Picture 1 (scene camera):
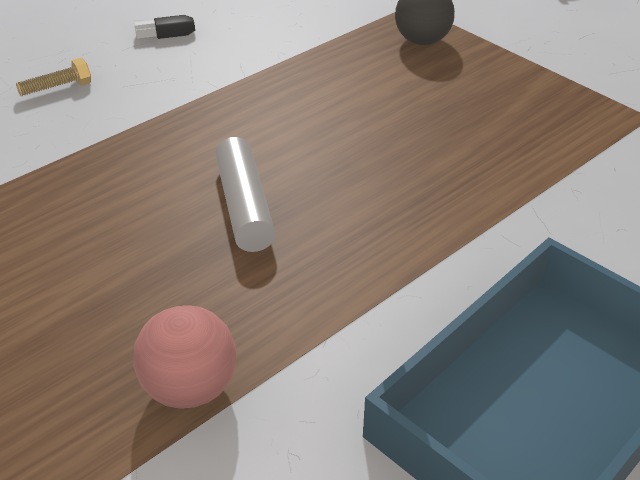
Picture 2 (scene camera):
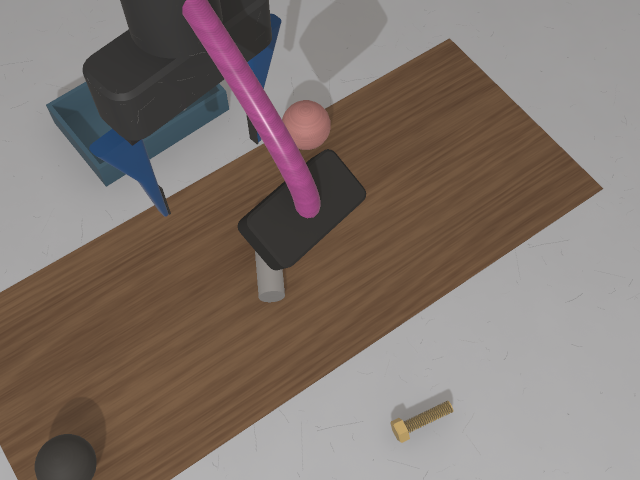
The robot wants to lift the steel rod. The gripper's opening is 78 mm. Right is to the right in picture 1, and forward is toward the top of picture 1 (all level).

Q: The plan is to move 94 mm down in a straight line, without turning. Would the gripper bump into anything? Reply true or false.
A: false
